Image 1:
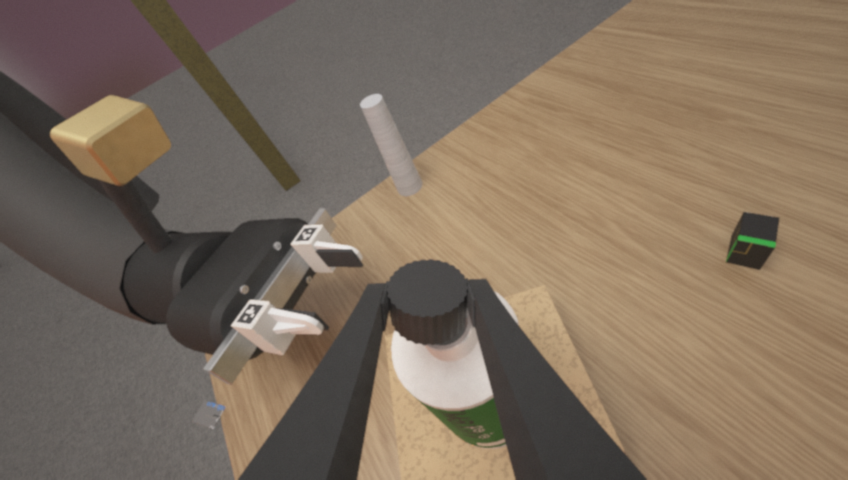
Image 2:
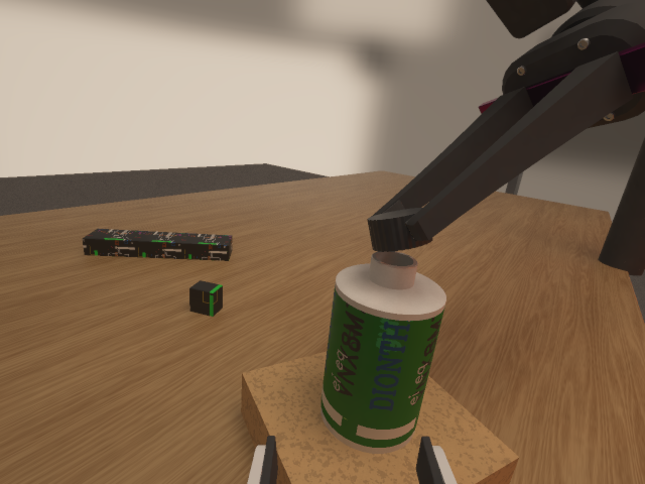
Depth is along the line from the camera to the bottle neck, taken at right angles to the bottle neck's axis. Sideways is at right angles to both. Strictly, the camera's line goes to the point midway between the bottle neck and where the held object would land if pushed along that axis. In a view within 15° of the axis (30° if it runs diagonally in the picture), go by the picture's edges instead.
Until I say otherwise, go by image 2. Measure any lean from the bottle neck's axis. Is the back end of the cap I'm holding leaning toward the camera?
No.

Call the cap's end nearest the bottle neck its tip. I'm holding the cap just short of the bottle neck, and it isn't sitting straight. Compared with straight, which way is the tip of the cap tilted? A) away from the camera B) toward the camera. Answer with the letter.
B

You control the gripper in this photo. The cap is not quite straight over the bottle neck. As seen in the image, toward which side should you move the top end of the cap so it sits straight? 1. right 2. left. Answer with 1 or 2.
1

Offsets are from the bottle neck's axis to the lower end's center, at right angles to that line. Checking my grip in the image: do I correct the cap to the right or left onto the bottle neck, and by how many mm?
Left, 2.1 mm

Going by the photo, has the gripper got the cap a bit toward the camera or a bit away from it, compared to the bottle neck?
A bit toward the camera, 2.9 mm.

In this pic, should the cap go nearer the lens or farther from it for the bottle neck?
Farther

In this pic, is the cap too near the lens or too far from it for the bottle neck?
Too near
